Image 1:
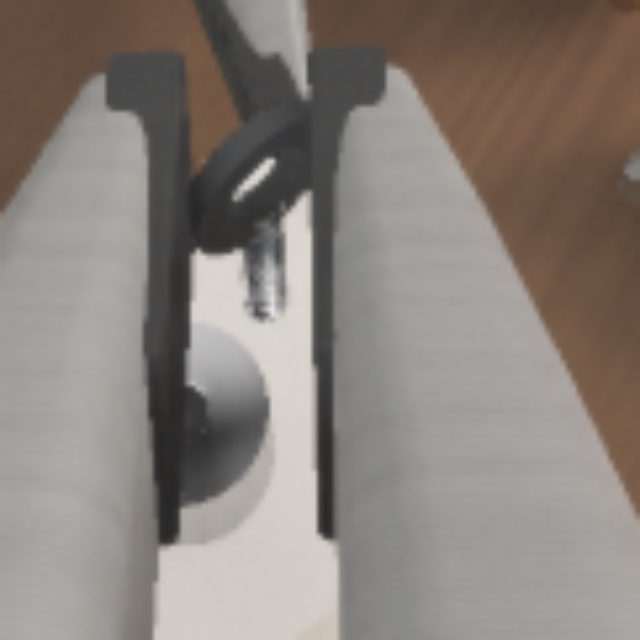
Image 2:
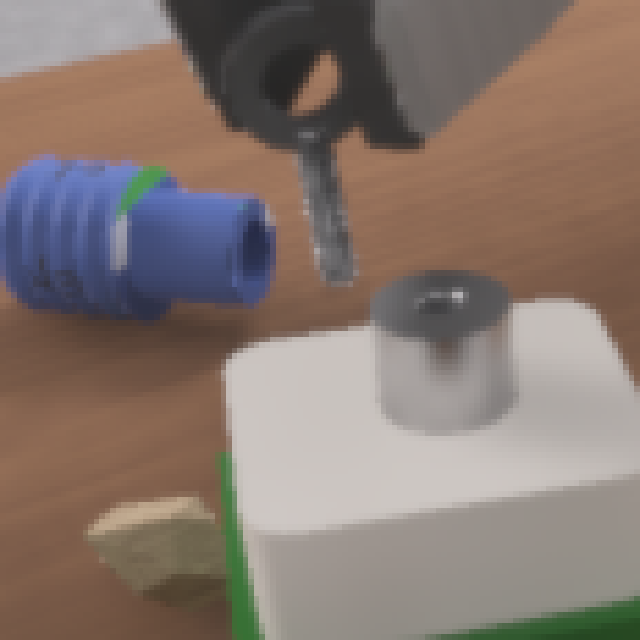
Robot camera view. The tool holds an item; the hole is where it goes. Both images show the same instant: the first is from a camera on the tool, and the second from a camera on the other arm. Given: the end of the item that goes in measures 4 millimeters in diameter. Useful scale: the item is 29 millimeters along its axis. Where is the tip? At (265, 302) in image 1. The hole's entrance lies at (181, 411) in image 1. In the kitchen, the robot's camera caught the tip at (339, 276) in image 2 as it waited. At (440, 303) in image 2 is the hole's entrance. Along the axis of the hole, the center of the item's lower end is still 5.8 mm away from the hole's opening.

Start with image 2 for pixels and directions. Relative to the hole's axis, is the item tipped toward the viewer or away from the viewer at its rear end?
toward
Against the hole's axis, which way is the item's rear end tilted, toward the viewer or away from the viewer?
toward
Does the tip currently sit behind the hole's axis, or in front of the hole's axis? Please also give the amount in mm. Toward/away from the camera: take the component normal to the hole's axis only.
in front, 2.4 mm
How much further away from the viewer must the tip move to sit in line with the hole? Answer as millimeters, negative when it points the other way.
2.4
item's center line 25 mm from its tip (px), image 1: (256, 158)
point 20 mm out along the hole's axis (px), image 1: (162, 330)
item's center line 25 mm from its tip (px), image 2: (294, 52)
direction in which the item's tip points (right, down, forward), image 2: [0.06, 0.78, 0.62]
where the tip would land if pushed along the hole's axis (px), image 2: (346, 324)
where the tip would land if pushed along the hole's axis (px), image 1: (268, 325)
